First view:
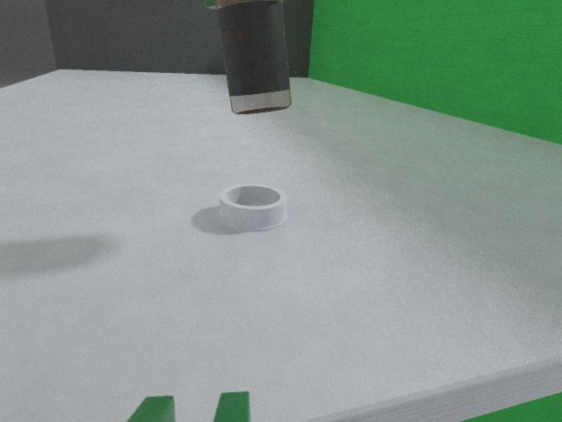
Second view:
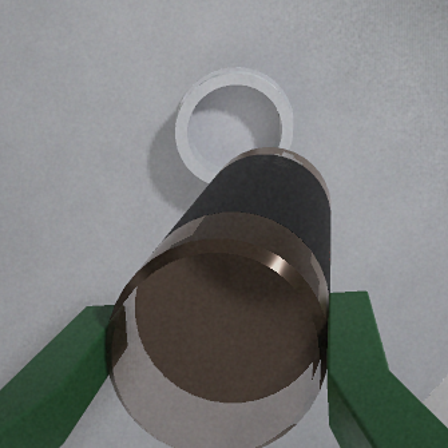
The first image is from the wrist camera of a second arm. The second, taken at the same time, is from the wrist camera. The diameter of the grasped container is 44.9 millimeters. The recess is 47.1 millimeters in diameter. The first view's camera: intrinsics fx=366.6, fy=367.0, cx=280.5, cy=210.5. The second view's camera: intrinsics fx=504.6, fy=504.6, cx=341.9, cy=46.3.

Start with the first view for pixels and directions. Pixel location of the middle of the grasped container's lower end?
[262, 110]
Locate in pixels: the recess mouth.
[253, 195]
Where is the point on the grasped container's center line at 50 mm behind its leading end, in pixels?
[252, 36]
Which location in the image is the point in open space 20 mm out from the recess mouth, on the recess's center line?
[254, 173]
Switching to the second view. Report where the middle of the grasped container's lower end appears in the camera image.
[269, 206]
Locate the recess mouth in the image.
[235, 131]
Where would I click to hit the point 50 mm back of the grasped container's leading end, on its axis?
[245, 272]
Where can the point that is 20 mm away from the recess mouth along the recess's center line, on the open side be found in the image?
[234, 139]
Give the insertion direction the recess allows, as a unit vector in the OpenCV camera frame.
[-0.19, -0.02, 0.98]
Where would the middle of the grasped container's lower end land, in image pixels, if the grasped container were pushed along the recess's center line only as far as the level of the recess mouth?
[261, 157]
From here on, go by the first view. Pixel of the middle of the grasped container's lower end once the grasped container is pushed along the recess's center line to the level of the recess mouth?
[258, 204]
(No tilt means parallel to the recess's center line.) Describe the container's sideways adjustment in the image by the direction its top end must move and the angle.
Right, 9.2°
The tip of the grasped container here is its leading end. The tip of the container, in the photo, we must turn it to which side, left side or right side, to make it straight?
left
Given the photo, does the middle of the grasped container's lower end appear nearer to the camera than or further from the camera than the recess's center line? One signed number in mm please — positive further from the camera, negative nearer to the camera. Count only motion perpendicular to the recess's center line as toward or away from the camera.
-19
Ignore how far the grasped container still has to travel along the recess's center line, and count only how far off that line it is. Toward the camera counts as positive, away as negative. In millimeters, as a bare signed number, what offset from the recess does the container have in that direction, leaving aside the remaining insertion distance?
19
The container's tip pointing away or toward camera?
toward
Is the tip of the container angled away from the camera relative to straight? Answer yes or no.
no
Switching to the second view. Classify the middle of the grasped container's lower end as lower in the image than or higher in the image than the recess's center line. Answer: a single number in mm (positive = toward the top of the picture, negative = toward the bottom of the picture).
-14
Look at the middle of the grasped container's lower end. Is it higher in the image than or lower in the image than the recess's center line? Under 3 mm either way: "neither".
lower
